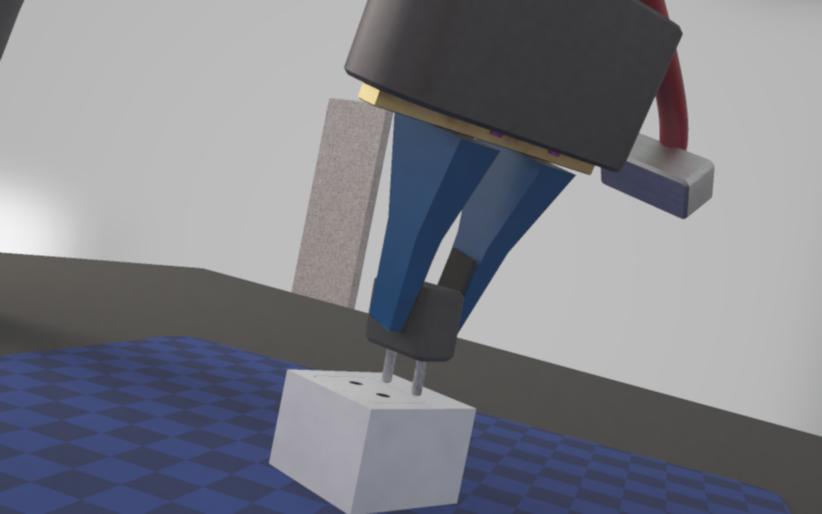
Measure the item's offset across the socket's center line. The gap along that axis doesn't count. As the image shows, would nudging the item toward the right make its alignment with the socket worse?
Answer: Yes
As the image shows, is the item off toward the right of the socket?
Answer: Yes
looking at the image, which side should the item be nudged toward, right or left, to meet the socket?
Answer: left
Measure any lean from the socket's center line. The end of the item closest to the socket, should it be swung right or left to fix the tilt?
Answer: It should be swung left.
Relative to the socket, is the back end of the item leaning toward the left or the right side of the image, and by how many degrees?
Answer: Toward the left side, 2 degrees
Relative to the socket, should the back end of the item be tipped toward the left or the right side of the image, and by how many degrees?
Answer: Toward the right side, 2 degrees
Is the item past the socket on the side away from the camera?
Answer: No
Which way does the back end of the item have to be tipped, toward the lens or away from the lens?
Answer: Away from the lens
